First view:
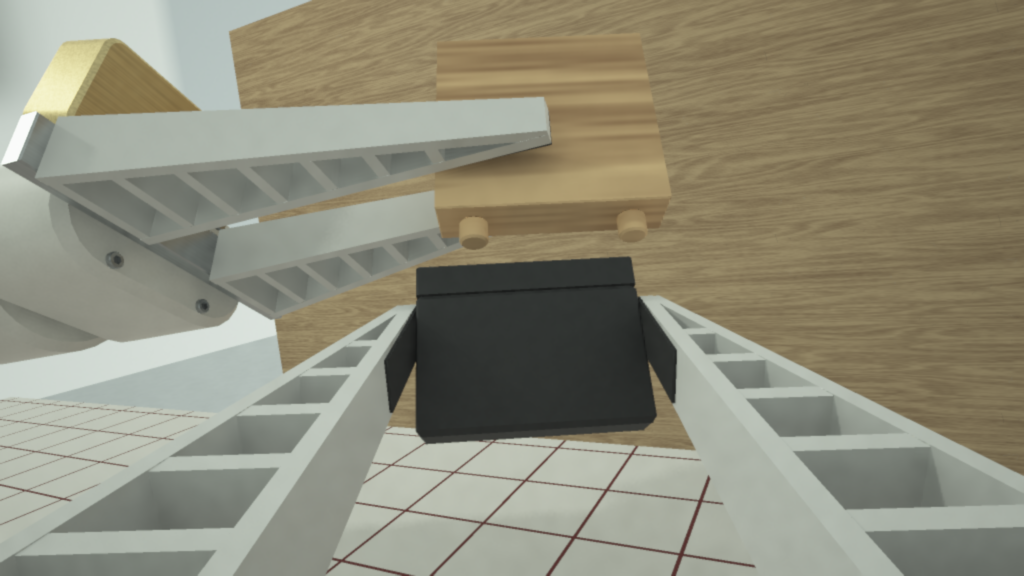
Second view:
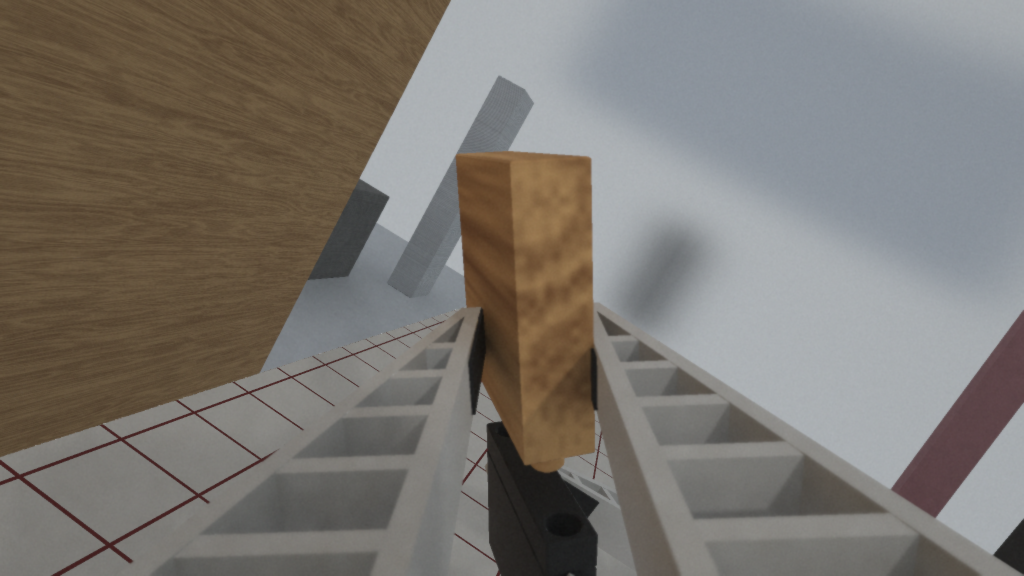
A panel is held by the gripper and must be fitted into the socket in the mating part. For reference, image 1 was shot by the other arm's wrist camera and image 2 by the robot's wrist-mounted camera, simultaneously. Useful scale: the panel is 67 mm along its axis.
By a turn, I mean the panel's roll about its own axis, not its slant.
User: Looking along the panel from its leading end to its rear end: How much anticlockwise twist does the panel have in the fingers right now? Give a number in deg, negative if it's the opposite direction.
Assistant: -15
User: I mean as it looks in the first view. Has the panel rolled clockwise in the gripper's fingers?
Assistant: yes
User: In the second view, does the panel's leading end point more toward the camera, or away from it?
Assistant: away
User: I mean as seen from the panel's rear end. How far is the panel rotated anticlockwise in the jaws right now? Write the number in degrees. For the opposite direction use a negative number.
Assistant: +15
